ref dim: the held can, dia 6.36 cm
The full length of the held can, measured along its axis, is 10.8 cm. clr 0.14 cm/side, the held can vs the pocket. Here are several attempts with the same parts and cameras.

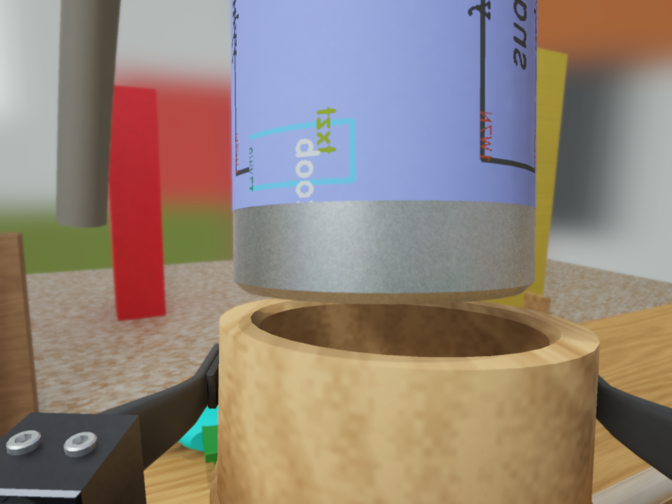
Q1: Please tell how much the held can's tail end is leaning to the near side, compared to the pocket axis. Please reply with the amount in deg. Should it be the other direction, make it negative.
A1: -1
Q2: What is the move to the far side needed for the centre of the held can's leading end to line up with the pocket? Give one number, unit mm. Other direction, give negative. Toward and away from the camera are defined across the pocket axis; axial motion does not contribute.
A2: 8.5
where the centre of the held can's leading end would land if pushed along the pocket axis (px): [378, 322]

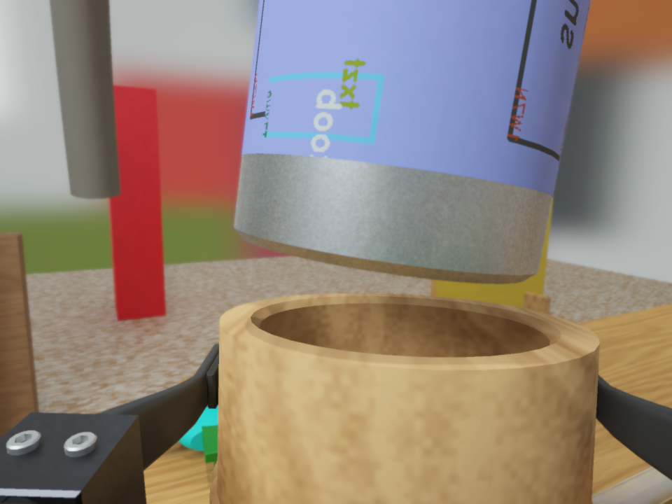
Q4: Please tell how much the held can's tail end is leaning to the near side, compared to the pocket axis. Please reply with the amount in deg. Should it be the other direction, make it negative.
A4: 3
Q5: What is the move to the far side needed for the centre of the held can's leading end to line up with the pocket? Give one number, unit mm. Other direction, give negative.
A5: 9.9
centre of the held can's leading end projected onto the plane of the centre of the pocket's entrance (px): [378, 324]

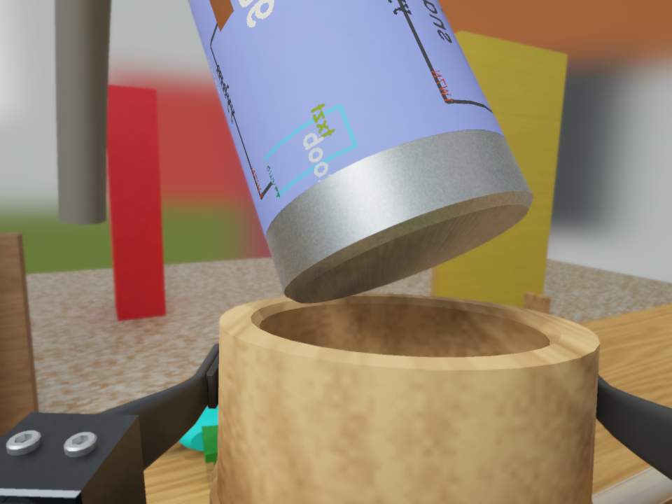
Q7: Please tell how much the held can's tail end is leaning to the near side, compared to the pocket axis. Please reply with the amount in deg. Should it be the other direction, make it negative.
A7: -13
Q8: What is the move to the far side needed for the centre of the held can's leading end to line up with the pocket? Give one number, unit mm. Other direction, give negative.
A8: -4.0
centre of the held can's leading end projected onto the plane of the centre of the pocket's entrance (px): [407, 314]

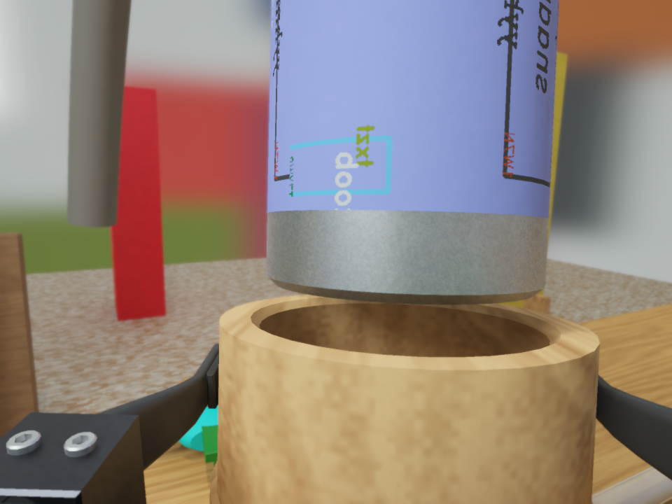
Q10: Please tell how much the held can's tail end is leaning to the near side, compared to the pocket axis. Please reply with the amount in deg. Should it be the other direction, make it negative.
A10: 0
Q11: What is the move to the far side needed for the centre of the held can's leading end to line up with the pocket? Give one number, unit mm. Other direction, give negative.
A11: 0.0
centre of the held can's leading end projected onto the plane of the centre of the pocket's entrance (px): [398, 316]

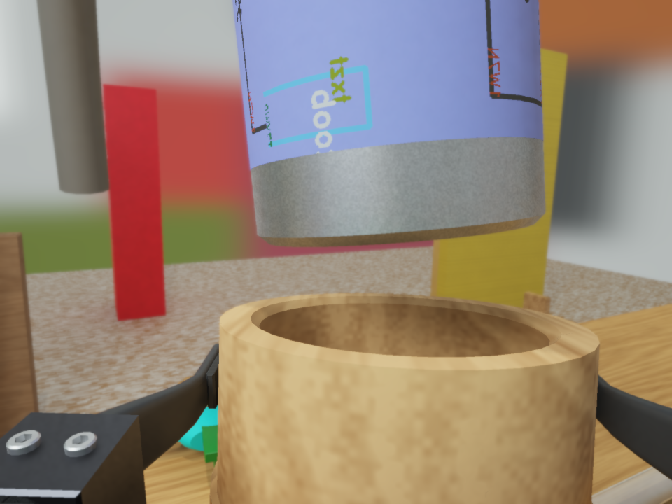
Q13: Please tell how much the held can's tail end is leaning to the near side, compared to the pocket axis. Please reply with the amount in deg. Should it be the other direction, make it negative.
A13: 5
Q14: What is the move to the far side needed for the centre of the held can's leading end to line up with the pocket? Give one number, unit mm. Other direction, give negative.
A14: 3.0
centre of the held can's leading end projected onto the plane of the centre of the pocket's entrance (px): [393, 318]

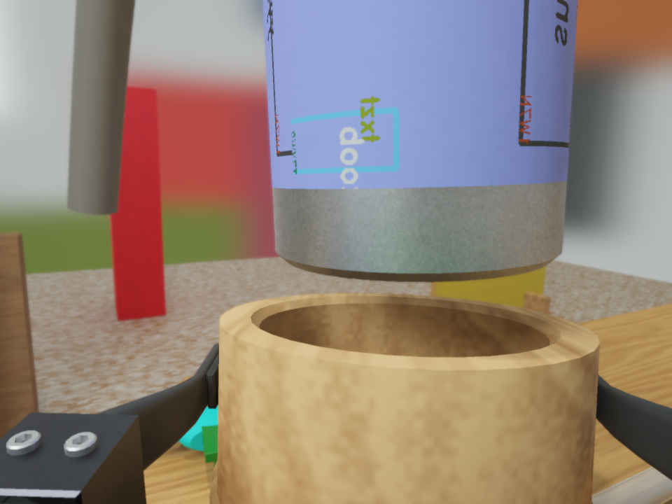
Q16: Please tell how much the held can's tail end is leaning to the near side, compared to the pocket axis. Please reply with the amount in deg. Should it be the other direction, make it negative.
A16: 8
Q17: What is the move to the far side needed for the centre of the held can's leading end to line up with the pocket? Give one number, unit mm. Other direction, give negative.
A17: 1.4
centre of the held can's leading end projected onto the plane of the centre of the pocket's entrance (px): [409, 318]

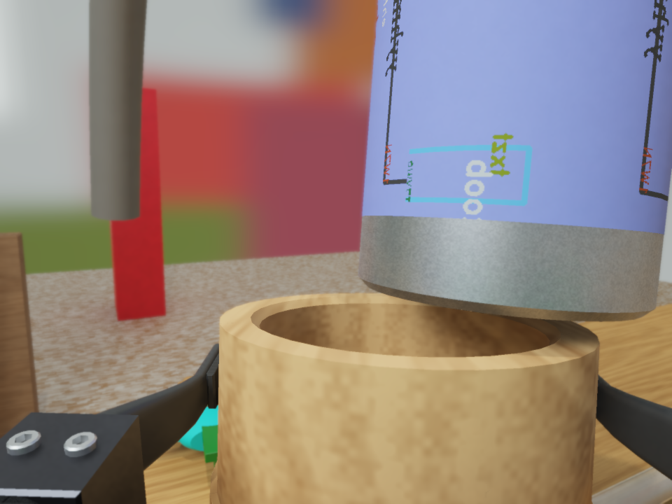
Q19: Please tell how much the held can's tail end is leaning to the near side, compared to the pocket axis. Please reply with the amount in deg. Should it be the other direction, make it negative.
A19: 0
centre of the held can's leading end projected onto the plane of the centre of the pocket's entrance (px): [490, 320]

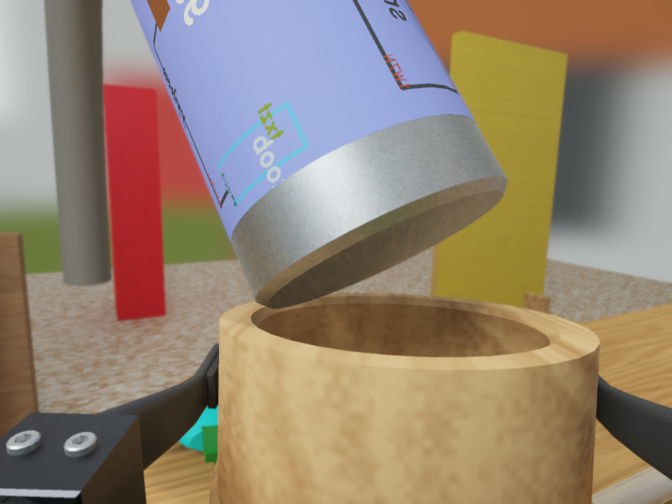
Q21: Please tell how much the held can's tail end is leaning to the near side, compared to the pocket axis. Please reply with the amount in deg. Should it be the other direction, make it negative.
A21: -11
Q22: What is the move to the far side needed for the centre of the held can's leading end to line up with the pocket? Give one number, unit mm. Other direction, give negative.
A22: 1.7
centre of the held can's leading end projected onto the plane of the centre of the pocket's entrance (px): [382, 317]
